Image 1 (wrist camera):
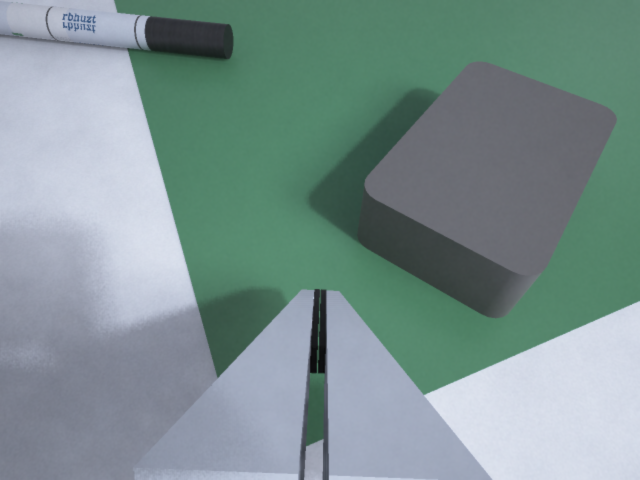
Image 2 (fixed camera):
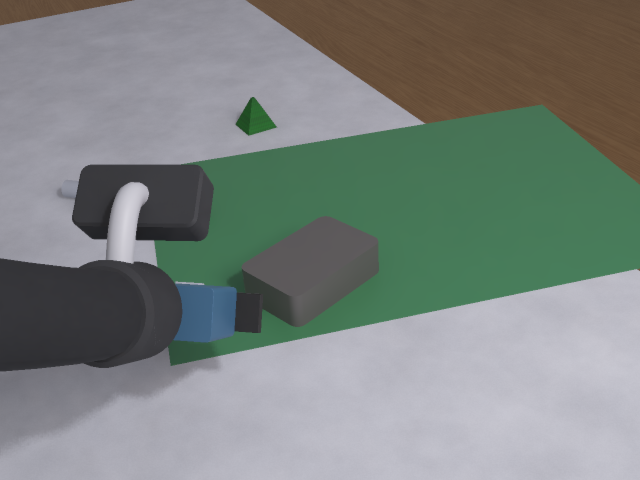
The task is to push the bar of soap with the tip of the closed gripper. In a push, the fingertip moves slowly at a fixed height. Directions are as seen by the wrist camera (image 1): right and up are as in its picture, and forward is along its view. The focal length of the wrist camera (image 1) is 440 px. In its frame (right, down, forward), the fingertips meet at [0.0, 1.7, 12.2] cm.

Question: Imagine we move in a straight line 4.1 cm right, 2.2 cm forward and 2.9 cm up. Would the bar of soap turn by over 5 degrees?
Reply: No

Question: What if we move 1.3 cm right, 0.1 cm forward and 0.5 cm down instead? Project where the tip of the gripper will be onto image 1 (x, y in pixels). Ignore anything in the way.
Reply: [367, 316]

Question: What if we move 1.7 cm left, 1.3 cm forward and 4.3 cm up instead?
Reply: [265, 153]
